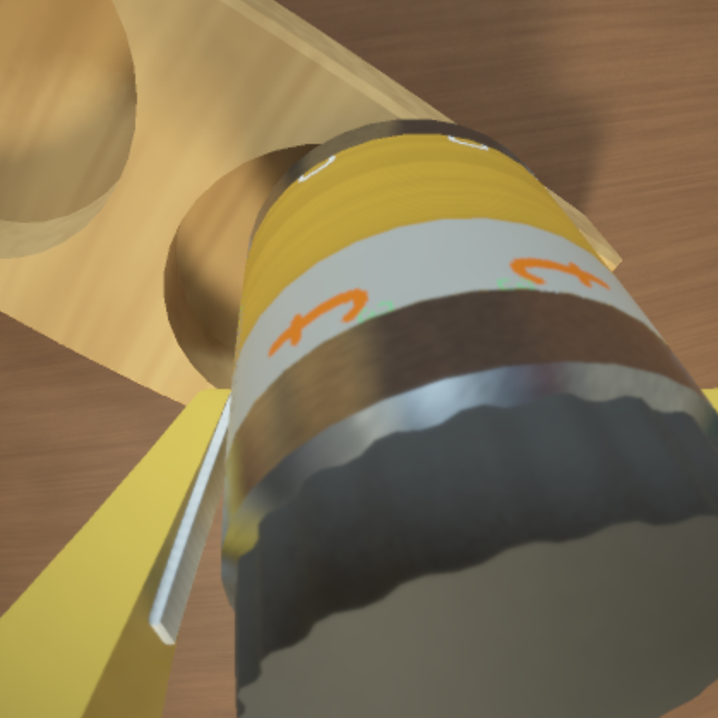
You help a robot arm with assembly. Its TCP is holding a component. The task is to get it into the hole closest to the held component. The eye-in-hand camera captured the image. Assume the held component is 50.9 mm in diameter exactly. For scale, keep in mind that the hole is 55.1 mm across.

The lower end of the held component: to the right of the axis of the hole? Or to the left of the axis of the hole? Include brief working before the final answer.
Leading end at [404, 264], hole at [327, 301]
Gap along the axis ≈ 0.3 mm
Pushed straight in, it lands at [404, 264]
Its miss has a component of 81.9 px right
Scale that way ≈ 6.07 px/mm
Offset = 81.9 / 6.07 = 13.5 mm
Final answer: right
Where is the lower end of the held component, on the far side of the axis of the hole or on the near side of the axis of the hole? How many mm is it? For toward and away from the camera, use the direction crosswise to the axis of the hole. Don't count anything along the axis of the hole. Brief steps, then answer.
Leading end at [404, 264], hole at [327, 301]
Gap along the axis ≈ 0.3 mm
Pushed straight in, it lands at [404, 264]
Its miss has a component of 24.0 px to the near side
Scale that way ≈ 5.21 px/mm
Offset = 24.0 / 5.21 = 4.6 mm
Final answer: near side, 4.6 mm
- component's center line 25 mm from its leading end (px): [431, 359]
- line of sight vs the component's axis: 31°
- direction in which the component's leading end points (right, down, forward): [-0.22, -0.46, 0.86]
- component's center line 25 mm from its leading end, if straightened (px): [431, 357]
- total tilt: 0°
